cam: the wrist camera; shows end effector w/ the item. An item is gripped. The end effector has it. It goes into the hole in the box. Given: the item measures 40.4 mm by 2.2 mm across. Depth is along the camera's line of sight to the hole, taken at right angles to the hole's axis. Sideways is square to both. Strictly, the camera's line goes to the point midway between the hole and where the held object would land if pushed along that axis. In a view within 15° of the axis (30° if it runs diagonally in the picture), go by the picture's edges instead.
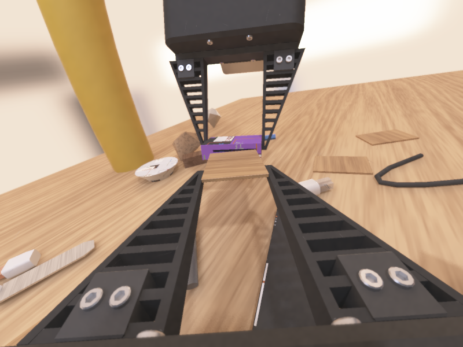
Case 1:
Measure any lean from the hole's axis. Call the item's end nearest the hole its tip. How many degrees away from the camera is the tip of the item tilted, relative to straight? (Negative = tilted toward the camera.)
7°
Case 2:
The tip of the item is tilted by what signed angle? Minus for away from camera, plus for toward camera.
-7°
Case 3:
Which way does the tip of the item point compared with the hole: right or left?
Left
